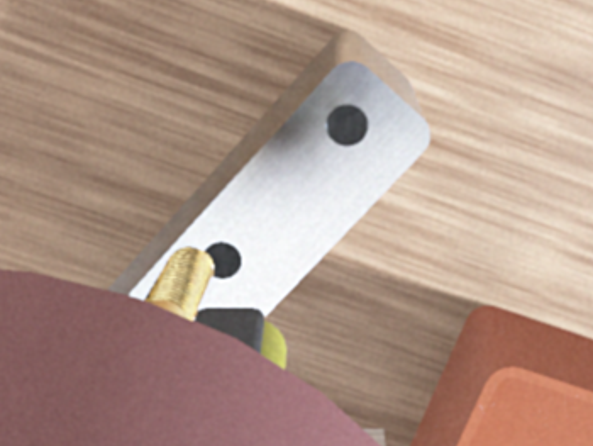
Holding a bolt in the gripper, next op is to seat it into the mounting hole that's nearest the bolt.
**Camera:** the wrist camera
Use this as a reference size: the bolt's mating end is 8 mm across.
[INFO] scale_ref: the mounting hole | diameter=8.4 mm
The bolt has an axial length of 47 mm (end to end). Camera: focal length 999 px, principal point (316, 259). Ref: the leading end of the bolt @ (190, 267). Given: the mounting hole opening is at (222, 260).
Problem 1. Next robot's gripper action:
Swing the bolt's tail end 3° to the right, pivoting on its tip. Move the bolt 5 mm to the right and 11 mm away from the viewer. Then slide it straight in.
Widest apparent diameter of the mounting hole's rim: 41 px
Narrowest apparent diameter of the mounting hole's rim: 38 px
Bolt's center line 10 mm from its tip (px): (178, 289)
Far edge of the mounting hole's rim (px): (215, 278)
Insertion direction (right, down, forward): [0.02, -0.35, 0.94]
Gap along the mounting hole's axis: 35 mm
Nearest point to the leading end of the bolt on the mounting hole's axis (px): (200, 331)
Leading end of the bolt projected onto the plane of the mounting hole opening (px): (213, 205)
